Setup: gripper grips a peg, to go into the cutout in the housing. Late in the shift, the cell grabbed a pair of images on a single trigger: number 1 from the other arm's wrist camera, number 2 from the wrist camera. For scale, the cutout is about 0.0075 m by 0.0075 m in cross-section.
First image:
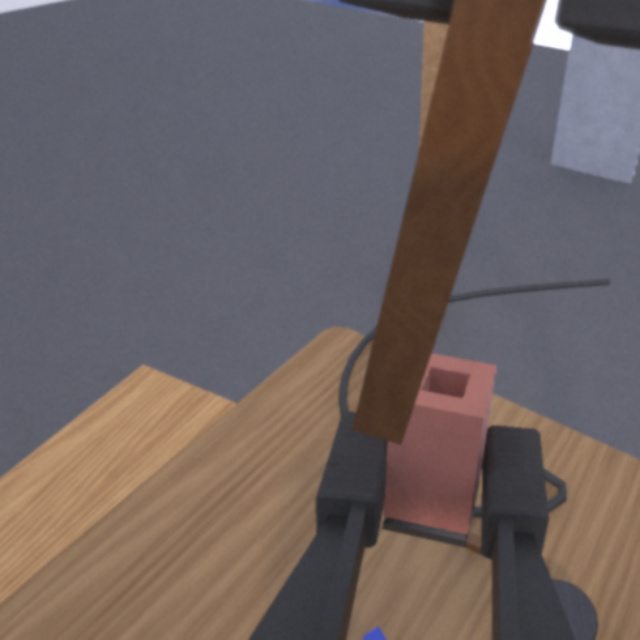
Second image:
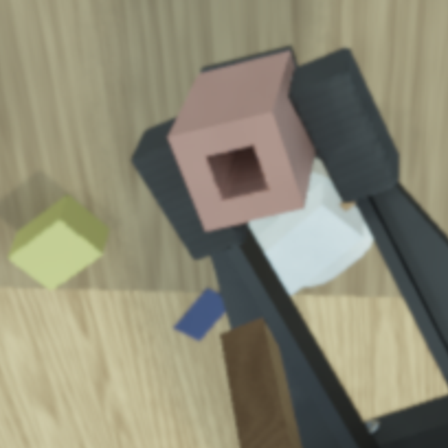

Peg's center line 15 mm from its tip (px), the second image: (263, 409)
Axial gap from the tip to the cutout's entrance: 9.1 mm
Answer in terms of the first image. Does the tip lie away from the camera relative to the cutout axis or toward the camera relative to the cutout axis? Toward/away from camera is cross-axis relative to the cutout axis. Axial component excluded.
Toward
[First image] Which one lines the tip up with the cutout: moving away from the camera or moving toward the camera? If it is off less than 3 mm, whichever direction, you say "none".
Away
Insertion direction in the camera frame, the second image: [0.02, -0.56, 0.83]
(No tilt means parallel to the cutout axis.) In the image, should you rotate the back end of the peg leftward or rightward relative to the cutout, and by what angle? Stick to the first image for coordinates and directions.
Leftward, 9°
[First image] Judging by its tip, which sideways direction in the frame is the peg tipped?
Left
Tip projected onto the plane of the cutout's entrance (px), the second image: (256, 309)
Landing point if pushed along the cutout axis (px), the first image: (380, 466)
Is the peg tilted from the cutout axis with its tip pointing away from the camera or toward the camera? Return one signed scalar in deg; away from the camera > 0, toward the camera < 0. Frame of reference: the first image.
15
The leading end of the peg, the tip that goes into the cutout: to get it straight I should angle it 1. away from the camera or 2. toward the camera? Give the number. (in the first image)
2
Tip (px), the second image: (249, 340)
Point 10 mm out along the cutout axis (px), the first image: (451, 334)
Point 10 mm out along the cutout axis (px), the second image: (228, 203)
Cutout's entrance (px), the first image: (446, 381)
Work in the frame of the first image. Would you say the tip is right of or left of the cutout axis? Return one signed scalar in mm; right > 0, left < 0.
-9.5
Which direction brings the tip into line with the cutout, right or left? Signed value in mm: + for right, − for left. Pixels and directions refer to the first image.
9.5
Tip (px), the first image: (383, 417)
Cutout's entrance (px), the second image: (237, 173)
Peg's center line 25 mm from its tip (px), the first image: (419, 292)
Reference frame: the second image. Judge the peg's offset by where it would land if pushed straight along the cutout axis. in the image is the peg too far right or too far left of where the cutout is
too far right
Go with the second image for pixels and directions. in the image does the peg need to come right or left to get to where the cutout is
left
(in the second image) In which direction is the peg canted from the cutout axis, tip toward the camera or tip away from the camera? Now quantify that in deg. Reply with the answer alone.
5° toward
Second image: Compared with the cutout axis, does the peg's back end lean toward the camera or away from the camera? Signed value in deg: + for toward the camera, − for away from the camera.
-5
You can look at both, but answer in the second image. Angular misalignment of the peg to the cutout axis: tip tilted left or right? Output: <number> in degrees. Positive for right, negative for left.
-17
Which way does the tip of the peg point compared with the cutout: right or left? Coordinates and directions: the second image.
Left
